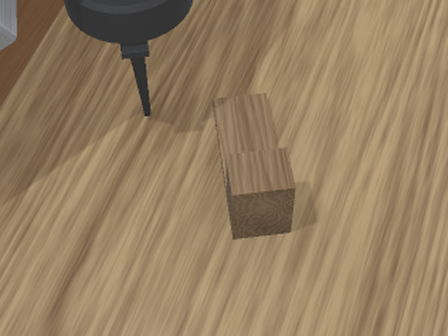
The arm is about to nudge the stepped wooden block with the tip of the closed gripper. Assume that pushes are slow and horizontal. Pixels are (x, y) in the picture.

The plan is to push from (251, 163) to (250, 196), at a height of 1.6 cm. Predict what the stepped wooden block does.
It slides along with almost no turn.
